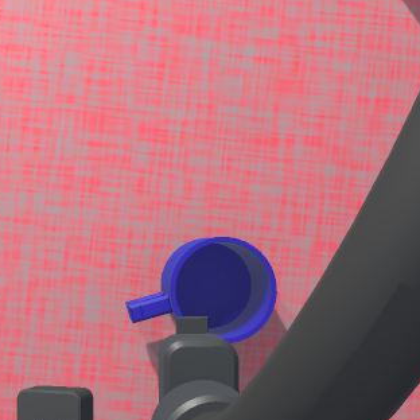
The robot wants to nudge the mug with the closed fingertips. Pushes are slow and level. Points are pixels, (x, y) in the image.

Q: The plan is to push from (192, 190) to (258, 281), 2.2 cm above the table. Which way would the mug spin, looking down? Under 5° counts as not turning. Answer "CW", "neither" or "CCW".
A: CW
